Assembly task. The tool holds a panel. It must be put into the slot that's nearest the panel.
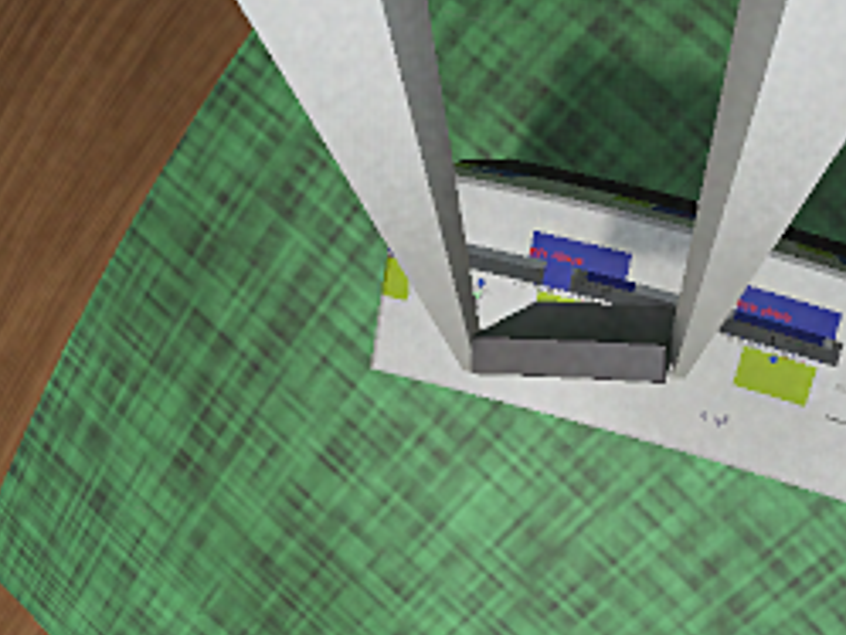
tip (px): (607, 317)
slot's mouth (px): (630, 294)
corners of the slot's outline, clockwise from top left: (573, 267), (695, 298), (688, 323), (567, 292)
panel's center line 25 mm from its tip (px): (592, 332)
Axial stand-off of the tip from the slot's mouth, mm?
Hard to tell when looking along the axis: roughly 14 to 39 mm. A look from the side would settle it.
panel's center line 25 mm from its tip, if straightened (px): (584, 339)
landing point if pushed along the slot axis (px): (630, 295)
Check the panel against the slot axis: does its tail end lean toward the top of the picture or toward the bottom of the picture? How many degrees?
up, 3.2°
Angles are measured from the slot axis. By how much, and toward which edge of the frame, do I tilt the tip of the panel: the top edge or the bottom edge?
3.2° toward the top edge
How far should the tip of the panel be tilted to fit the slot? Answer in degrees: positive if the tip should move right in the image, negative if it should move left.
+3.4°
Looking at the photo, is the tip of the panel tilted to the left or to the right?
To the left.
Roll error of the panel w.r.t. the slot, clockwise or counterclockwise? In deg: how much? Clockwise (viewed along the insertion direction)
counterclockwise, 11.7°
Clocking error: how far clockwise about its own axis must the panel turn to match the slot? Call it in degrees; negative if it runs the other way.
11.7
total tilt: 4.7°
